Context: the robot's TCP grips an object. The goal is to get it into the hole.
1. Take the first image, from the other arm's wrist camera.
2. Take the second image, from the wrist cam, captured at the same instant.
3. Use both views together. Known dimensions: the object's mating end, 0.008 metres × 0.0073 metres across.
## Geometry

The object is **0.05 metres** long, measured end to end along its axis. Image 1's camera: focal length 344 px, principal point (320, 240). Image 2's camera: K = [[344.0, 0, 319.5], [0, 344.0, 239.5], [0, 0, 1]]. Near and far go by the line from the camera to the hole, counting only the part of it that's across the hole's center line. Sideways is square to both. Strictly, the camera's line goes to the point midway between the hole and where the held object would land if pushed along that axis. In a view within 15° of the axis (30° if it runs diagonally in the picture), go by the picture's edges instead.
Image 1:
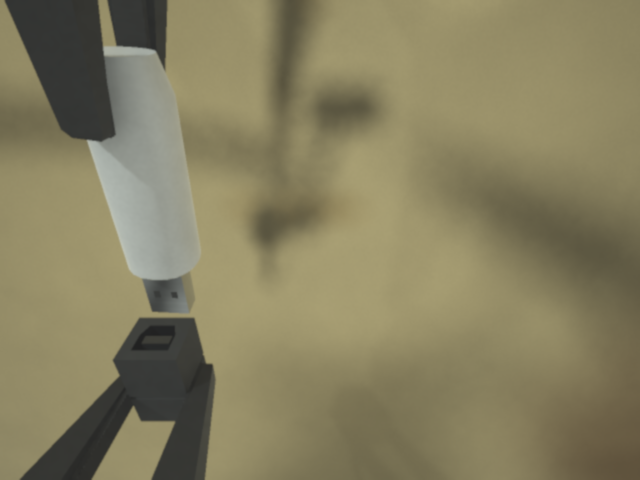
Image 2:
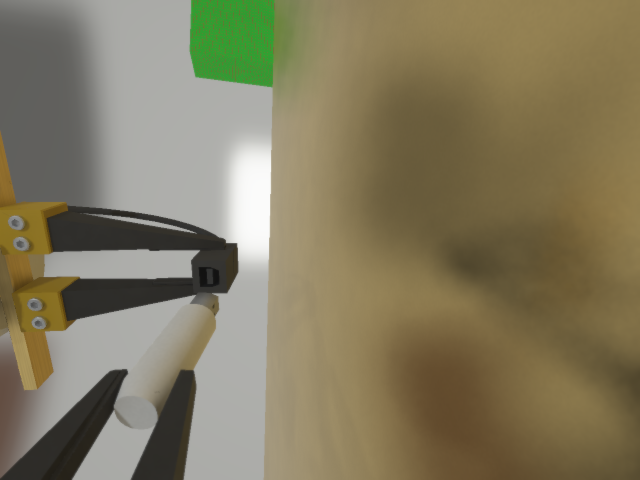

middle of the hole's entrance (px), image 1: (156, 337)
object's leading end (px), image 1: (176, 301)
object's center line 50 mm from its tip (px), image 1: (116, 52)
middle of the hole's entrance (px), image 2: (209, 277)
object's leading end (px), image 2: (209, 302)
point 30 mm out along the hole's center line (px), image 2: (181, 315)
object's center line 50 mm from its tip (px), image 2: (136, 412)
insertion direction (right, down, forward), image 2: [-0.03, -0.29, 0.96]
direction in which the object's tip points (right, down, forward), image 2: [0.04, -0.35, 0.94]
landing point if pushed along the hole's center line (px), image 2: (215, 291)
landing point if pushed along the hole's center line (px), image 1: (184, 330)
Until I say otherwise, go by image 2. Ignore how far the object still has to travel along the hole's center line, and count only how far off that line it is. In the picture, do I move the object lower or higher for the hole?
Move it higher in the picture.
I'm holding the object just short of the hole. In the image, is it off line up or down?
down
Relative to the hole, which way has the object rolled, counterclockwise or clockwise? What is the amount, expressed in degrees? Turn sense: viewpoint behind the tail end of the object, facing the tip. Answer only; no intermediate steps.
0 degrees
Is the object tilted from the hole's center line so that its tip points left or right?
right
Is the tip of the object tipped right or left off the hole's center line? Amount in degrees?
right, 4 degrees
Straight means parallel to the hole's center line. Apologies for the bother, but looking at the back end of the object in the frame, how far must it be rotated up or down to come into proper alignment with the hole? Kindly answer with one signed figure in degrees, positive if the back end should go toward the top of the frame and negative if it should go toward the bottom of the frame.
+4°
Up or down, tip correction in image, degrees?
Down 4°
